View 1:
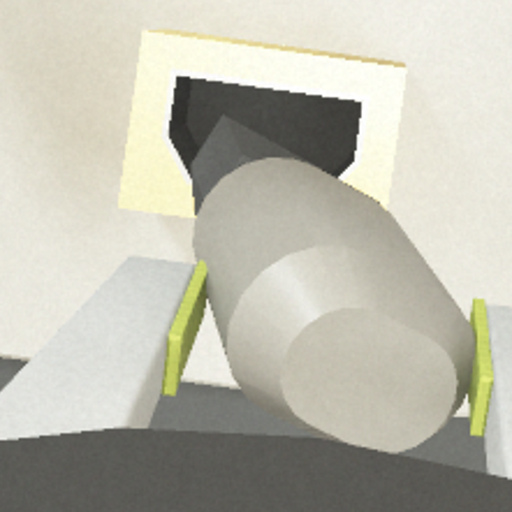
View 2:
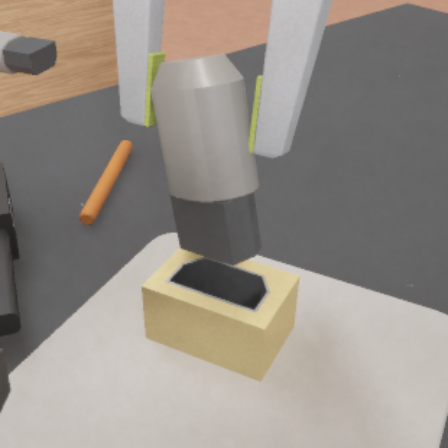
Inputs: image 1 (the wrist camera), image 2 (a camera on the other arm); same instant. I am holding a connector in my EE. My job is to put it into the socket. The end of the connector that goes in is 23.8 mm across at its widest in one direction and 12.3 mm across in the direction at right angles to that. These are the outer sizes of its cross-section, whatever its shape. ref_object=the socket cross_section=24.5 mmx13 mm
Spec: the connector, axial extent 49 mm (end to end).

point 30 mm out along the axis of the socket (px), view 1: (238, 165)
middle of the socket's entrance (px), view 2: (222, 280)
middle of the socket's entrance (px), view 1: (262, 137)
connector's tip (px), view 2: (224, 249)
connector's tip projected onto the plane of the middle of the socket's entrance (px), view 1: (278, 193)
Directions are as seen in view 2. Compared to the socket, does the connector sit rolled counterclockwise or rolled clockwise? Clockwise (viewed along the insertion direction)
clockwise
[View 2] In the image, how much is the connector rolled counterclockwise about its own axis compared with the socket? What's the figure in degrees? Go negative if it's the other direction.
-24.1
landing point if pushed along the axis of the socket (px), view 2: (223, 263)
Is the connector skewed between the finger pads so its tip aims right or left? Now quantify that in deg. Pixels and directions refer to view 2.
right, 16.2°
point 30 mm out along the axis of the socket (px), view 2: (224, 180)
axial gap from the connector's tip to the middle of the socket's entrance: 4.6 mm
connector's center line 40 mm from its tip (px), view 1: (348, 338)
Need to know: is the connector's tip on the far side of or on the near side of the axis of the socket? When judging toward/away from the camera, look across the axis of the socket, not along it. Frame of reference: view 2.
far side
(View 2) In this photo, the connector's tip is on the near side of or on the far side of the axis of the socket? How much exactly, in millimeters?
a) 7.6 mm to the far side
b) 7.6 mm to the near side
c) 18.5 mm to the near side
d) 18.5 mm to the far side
a
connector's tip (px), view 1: (275, 198)
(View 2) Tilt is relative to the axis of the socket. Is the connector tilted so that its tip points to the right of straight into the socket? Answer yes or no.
yes
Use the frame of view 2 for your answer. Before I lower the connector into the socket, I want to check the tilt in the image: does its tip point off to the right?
Yes
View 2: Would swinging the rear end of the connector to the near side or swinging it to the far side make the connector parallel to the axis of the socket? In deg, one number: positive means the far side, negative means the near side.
-16.4
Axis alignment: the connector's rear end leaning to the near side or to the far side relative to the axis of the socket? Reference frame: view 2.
far side
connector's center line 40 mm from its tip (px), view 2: (198, 97)
